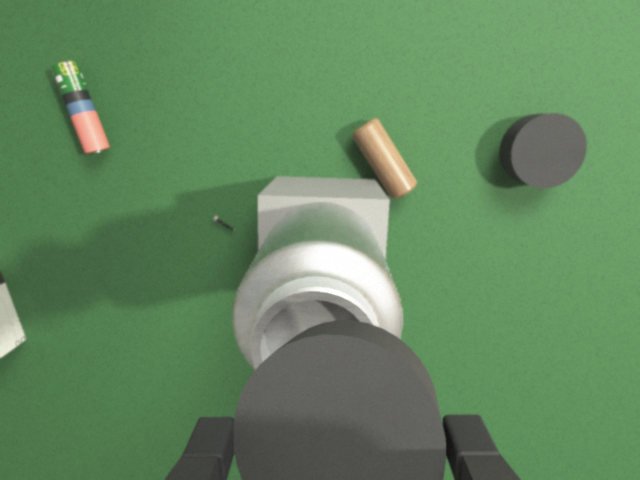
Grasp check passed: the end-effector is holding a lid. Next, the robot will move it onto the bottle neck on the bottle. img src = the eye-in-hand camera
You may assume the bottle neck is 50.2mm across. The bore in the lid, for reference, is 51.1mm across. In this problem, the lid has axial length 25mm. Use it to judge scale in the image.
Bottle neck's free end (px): (315, 350)
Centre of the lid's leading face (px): (347, 408)
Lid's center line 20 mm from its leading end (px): (337, 435)
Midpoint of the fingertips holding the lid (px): (338, 429)
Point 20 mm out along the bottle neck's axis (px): (313, 381)
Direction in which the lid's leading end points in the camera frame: [0.19, 0.03, 0.98]
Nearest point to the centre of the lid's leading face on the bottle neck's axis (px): (311, 404)
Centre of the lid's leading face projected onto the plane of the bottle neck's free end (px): (344, 354)
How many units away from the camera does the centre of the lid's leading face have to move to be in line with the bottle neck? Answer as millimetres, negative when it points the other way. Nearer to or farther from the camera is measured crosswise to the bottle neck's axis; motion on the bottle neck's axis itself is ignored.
-1.3
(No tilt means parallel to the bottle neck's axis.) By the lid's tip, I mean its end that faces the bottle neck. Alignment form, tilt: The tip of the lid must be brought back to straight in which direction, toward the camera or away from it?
The tip must be brought back 16.6° toward the camera.
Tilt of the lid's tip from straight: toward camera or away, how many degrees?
Away, 16.6°
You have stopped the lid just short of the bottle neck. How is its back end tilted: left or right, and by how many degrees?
Left, 9.7°
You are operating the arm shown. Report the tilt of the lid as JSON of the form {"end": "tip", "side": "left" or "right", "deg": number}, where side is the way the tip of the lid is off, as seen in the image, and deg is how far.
{"end": "tip", "side": "right", "deg": 9.7}
